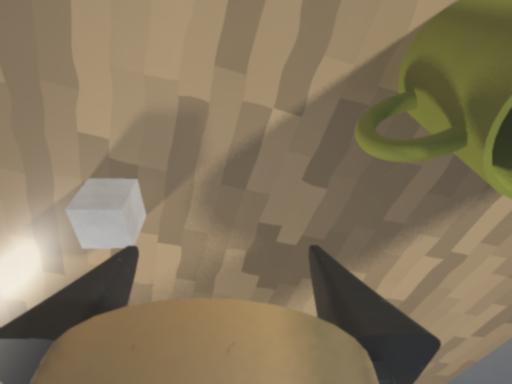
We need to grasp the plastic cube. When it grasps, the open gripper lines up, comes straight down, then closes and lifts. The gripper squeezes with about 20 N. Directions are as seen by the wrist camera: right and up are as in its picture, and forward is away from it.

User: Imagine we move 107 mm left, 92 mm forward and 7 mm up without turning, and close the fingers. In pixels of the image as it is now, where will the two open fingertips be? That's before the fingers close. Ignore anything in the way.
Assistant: (36, 214) and (136, 214)

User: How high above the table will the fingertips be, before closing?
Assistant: 9 mm

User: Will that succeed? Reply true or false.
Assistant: false

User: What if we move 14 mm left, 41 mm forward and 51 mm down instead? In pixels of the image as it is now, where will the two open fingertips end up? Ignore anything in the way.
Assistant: (141, 329) and (269, 327)

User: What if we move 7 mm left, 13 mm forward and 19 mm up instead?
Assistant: (134, 200) and (288, 201)

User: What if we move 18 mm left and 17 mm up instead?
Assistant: (94, 206) and (265, 207)

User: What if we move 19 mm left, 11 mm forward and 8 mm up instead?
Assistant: (104, 227) and (261, 227)

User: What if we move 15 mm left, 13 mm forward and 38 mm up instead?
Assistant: (116, 158) and (270, 159)

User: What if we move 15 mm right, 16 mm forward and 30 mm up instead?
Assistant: (184, 177) and (334, 178)

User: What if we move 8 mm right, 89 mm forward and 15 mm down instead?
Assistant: (199, 247) and (298, 247)

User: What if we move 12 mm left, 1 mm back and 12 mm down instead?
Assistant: (107, 280) and (279, 279)
